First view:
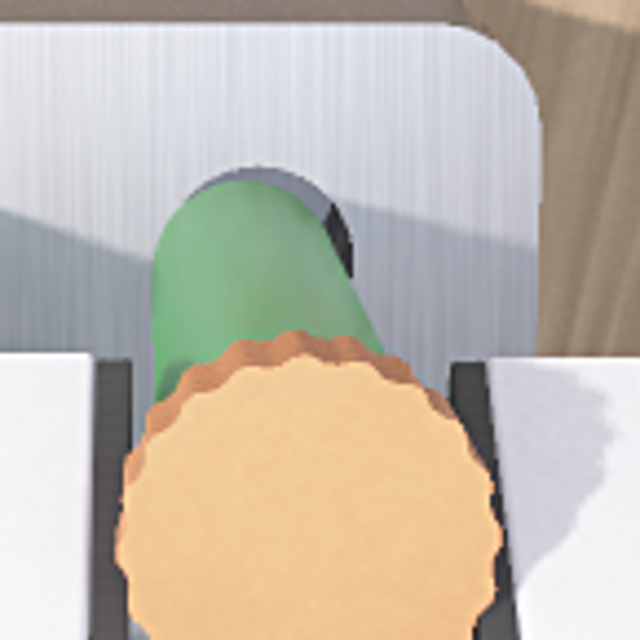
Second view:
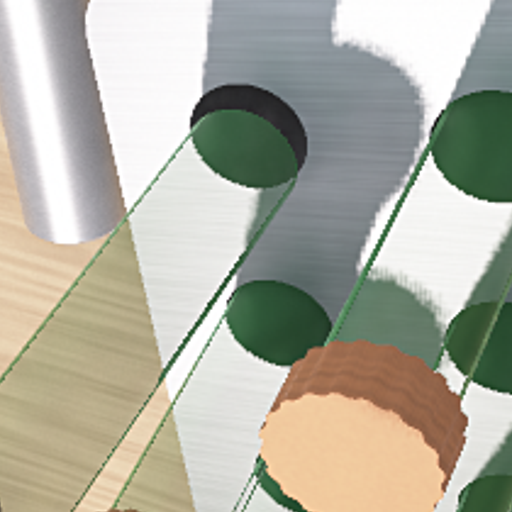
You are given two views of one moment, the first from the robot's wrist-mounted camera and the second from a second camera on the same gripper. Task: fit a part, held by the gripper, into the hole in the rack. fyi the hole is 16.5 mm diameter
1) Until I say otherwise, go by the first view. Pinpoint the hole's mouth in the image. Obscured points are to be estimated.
(258, 260)

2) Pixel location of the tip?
(243, 269)

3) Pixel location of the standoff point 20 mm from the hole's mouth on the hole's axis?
(260, 304)

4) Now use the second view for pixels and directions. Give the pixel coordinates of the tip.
(244, 156)

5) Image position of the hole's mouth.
(247, 137)

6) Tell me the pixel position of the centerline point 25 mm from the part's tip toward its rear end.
(164, 267)

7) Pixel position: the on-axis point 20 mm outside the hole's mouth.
(191, 227)

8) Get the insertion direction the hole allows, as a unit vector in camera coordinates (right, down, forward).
[0.47, -0.68, 0.56]

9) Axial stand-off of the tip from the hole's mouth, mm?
2.5 mm

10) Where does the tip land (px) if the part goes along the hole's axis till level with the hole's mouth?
(251, 145)

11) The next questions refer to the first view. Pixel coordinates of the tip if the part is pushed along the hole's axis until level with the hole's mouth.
(243, 264)

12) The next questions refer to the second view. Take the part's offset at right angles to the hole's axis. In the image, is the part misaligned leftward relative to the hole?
No

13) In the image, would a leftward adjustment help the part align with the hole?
Yes

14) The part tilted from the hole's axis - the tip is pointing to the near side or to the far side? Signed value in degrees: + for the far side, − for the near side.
0

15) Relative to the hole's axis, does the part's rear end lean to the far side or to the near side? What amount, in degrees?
0°

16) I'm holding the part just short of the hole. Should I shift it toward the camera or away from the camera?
I should shift it toward the camera.

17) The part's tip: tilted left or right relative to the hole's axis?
right

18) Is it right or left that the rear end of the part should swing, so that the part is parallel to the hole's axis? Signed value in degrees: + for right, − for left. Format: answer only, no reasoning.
3
